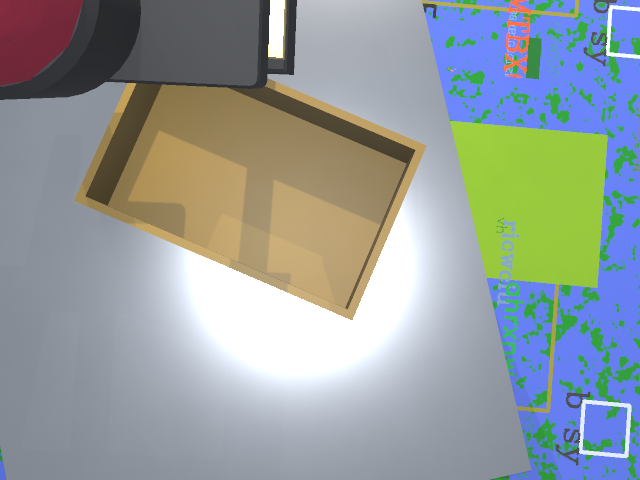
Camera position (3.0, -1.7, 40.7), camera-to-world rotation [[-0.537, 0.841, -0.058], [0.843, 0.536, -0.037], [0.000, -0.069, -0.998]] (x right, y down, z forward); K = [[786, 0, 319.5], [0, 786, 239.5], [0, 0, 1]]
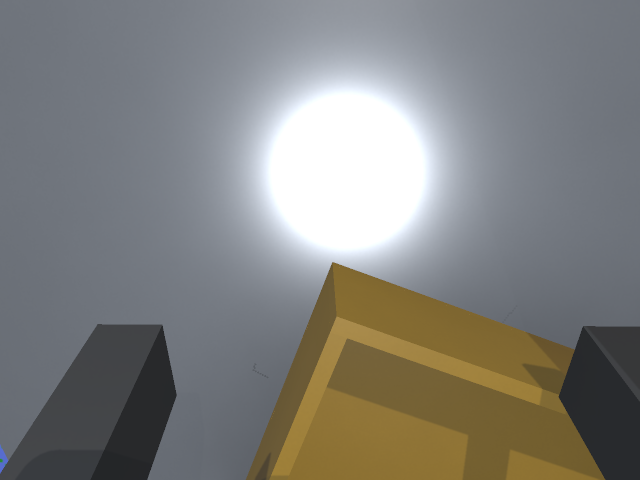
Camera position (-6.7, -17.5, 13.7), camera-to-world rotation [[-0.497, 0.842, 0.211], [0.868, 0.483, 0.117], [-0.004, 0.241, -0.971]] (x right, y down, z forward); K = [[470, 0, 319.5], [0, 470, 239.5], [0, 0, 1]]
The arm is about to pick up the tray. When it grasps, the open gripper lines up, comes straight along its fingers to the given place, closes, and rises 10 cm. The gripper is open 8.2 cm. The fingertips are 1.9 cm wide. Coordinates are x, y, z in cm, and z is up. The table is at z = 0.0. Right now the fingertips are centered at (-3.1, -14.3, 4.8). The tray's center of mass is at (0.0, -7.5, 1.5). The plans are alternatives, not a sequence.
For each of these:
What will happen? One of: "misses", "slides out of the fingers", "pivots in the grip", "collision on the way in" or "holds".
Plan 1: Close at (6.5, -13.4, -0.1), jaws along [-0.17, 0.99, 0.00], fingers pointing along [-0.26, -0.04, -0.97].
collision on the way in
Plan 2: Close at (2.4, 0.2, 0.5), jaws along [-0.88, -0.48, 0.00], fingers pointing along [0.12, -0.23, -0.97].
collision on the way in
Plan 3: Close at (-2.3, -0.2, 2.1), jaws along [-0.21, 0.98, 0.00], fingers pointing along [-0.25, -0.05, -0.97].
holds
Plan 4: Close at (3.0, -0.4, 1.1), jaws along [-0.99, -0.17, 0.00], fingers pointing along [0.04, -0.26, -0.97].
collision on the way in
